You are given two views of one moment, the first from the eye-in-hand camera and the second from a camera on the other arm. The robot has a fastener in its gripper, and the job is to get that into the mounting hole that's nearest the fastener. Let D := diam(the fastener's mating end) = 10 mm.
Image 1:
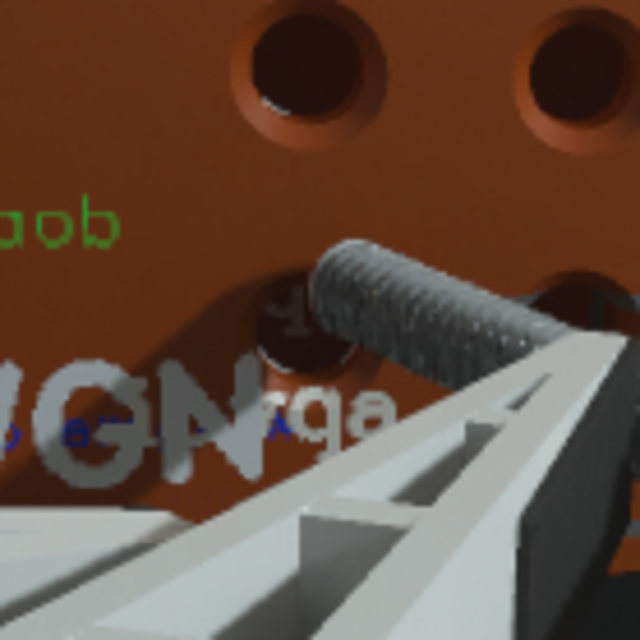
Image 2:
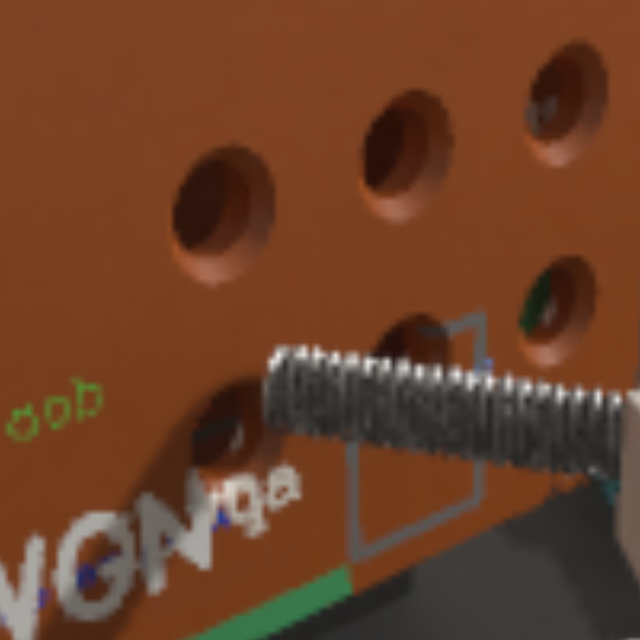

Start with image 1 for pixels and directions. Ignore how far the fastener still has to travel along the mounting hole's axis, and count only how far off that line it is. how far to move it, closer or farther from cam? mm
farther, 5.6 mm
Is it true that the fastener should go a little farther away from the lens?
Yes
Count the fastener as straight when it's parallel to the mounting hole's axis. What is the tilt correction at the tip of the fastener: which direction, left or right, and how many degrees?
Right, 26°
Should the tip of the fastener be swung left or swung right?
It should be swung right.
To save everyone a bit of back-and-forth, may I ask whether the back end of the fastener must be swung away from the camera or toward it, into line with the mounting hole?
Toward
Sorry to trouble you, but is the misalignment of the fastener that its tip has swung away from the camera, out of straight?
No
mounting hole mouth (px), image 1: (312, 342)
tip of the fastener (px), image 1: (347, 286)
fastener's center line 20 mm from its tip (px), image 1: (474, 343)
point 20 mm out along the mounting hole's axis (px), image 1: (332, 410)
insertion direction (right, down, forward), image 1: [-0.32, -0.37, 0.87]
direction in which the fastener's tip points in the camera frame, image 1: [-0.72, -0.32, 0.61]
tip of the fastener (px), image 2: (275, 387)
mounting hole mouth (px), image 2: (238, 441)
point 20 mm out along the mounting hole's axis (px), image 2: (353, 500)
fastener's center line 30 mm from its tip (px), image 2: (533, 426)
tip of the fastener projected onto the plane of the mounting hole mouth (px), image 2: (256, 378)
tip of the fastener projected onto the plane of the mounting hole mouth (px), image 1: (344, 276)
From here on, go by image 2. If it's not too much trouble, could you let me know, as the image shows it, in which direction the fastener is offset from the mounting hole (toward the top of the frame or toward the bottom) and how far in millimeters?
Toward the top of the frame, 7.3 mm
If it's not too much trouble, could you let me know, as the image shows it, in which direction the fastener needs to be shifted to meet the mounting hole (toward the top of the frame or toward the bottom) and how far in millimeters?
Toward the bottom of the frame, 7.3 mm
